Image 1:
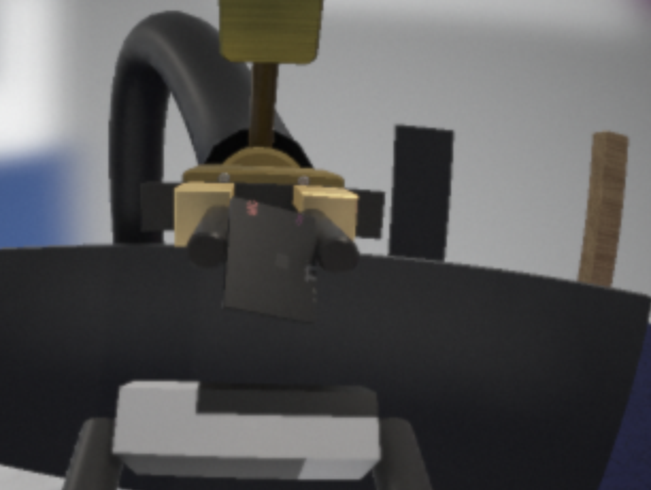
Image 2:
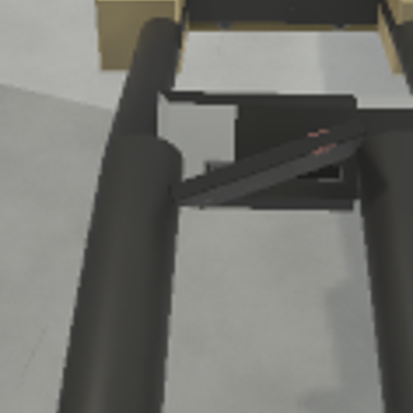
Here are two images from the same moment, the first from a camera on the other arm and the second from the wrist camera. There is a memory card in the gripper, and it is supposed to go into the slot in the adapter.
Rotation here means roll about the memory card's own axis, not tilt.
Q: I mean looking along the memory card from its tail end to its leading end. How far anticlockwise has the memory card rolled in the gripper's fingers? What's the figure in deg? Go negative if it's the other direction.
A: 19
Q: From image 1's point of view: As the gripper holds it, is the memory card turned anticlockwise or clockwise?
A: clockwise
